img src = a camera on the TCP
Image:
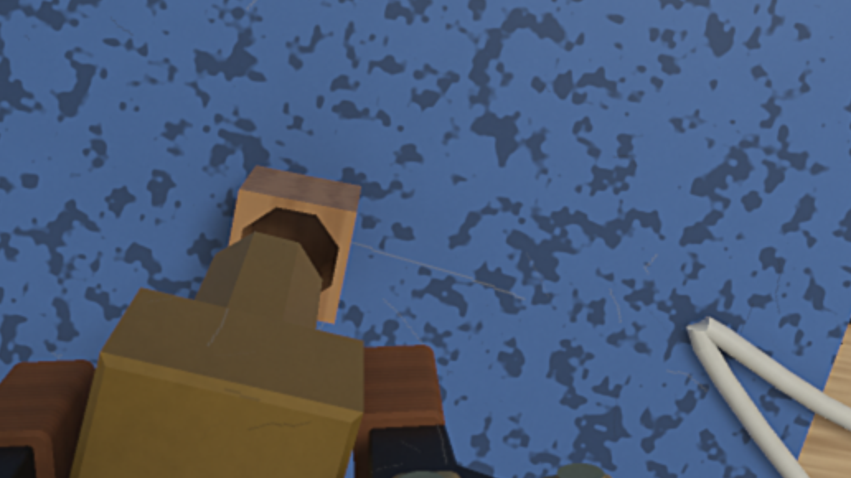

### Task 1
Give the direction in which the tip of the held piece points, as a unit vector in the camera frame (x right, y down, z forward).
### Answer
[-0.10, -0.22, 0.97]
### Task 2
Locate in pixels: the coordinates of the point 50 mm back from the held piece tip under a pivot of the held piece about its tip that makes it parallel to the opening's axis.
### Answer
(221, 388)
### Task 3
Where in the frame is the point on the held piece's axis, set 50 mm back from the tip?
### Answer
(232, 398)
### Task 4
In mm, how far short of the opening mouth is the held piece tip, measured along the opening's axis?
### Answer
Hard to tell when looking along the axis: about 21 to 45 mm. A side view would settle it.
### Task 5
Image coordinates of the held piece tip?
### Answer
(264, 285)
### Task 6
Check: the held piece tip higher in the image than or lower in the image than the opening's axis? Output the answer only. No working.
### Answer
Higher
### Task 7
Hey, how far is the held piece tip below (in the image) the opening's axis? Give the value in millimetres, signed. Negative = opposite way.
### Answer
-1.4
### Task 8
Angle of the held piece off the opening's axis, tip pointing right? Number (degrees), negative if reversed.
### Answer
-2
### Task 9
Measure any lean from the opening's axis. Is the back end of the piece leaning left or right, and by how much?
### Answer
Right, 2°
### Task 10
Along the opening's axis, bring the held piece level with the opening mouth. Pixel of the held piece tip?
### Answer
(279, 250)
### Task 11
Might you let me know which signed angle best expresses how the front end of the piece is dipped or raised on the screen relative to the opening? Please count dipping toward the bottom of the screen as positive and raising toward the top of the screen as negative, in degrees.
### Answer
-2°
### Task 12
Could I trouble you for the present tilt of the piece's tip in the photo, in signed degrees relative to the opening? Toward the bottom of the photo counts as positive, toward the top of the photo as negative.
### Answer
-2°
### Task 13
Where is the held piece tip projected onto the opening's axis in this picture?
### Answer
(273, 293)
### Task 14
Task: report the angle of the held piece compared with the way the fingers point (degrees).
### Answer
0 deg
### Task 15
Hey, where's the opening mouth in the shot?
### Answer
(287, 257)
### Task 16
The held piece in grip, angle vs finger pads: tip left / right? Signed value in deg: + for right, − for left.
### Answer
0
